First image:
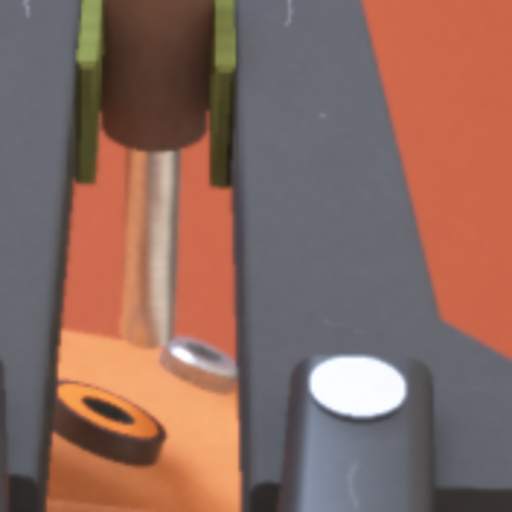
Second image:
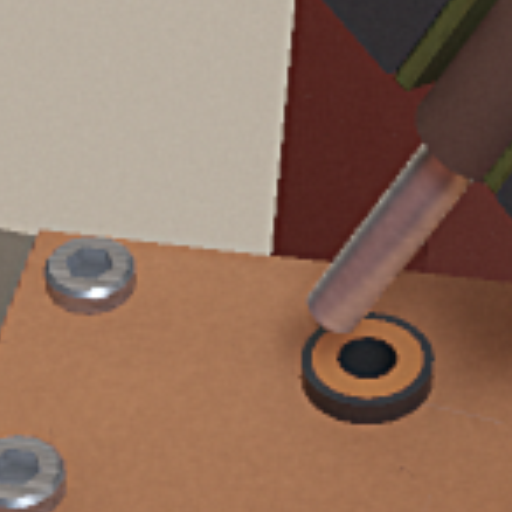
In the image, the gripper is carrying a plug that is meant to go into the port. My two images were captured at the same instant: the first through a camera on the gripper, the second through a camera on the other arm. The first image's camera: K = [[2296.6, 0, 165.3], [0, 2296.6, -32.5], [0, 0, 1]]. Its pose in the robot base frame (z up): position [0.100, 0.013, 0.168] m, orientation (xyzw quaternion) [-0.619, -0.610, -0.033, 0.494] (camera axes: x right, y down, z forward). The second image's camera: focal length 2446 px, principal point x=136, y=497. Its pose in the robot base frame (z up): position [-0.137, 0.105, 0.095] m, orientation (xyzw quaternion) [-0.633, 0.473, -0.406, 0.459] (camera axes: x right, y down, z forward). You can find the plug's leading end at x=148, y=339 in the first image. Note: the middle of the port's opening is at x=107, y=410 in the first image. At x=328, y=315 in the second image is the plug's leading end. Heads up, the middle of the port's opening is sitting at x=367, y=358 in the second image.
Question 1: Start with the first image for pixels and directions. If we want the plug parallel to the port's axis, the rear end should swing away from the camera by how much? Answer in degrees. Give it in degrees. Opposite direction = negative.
+23
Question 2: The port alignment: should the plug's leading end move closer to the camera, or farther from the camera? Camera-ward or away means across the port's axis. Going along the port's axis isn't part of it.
closer
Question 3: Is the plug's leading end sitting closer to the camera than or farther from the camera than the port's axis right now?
farther
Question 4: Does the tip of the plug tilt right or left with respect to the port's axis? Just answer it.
right
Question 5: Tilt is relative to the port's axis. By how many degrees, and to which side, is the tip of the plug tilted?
18° to the right
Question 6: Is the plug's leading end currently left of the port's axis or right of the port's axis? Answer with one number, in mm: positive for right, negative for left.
+0.6
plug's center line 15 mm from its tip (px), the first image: x=153, y=162
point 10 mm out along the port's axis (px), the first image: x=161, y=285
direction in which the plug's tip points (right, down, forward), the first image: [-0.03, 0.89, 0.45]
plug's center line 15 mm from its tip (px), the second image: x=441, y=171
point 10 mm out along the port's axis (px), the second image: x=368, y=252
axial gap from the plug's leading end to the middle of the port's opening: 5.3 mm
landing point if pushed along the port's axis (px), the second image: x=328, y=370
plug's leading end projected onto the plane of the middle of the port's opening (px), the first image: x=120, y=403
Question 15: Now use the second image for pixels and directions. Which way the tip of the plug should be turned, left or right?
It should be turned to the right.
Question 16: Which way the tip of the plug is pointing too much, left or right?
It points too much to the left.
